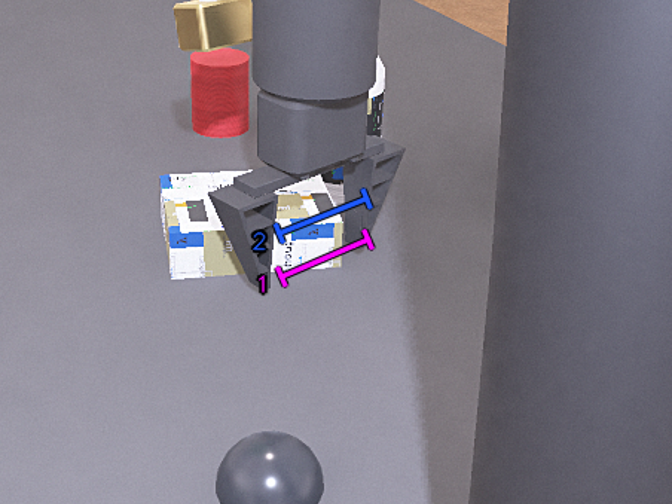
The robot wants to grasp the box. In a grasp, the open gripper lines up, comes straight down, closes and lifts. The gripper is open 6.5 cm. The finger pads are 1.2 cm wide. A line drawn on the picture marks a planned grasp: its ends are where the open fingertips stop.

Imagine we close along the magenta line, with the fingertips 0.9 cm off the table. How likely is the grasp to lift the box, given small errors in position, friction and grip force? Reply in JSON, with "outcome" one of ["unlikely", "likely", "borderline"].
{"outcome": "unlikely"}
